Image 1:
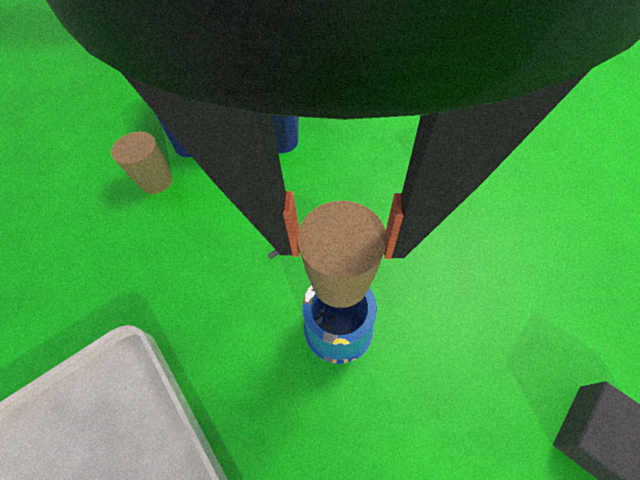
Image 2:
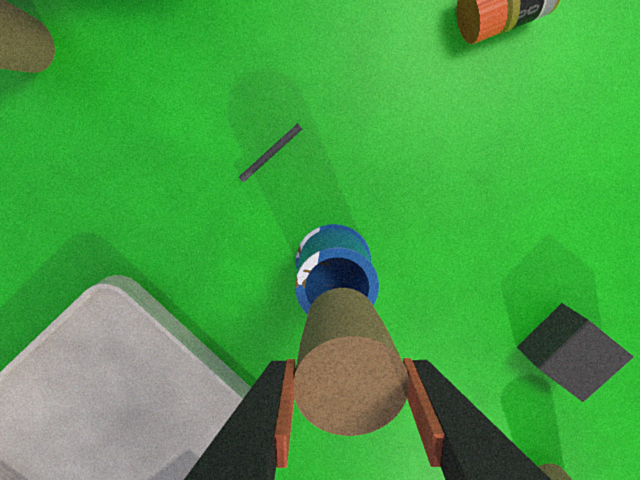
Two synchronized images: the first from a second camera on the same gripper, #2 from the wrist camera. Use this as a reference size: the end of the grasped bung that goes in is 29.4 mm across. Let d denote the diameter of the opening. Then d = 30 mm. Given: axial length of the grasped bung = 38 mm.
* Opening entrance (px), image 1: [339, 306]
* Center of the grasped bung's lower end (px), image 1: [340, 279]
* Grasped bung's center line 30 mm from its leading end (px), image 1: [341, 247]
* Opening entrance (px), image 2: [337, 288]
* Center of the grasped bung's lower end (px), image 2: [341, 319]
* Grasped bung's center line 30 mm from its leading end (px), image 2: [348, 369]
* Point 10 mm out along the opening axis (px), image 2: [338, 297]
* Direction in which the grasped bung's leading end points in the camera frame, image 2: [-0.01, -0.26, 0.97]
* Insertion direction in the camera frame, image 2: [-0.01, -0.26, 0.97]
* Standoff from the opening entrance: 33 mm
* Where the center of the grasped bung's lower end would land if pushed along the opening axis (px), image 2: [337, 285]
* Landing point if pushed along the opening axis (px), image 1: [339, 304]
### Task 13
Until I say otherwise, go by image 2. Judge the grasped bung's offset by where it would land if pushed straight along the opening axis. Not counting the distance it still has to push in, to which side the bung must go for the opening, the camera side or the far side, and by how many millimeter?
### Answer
To the far side, 1 mm.
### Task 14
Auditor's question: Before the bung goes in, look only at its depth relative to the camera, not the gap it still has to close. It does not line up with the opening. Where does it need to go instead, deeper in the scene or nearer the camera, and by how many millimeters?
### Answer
Deeper in the scene, 1 mm
